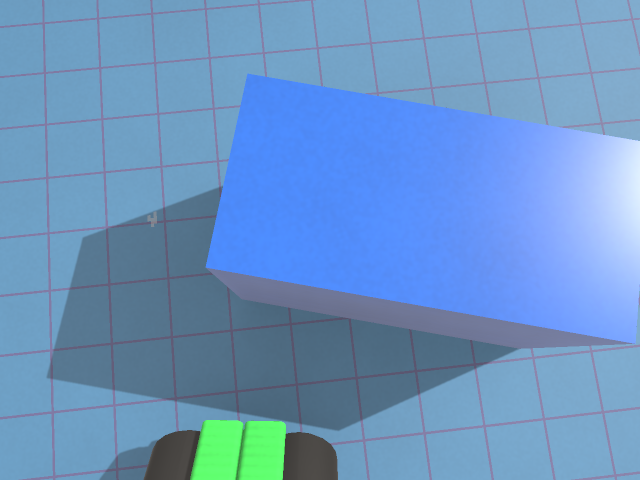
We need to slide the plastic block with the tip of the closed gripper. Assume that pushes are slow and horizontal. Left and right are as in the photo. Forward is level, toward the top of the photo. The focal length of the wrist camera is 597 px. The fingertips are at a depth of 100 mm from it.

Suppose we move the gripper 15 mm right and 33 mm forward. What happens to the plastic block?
It slides, and turns clockwise by about 15° (seen from above).

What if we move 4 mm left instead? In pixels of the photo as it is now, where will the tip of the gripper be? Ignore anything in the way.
[221, 460]

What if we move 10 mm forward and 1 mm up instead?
[247, 397]
